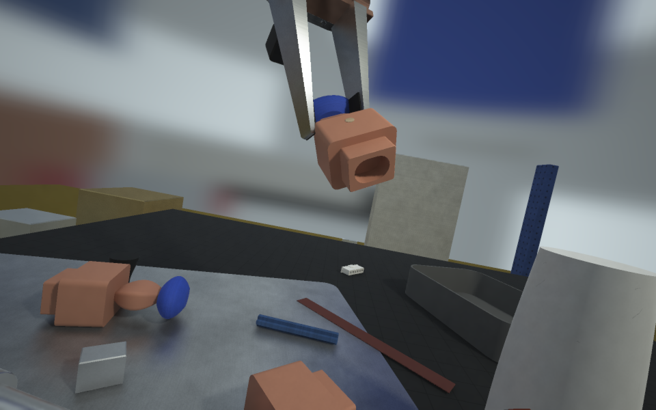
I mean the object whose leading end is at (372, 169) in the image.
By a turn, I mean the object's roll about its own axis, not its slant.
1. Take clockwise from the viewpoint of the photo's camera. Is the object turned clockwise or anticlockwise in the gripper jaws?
anticlockwise
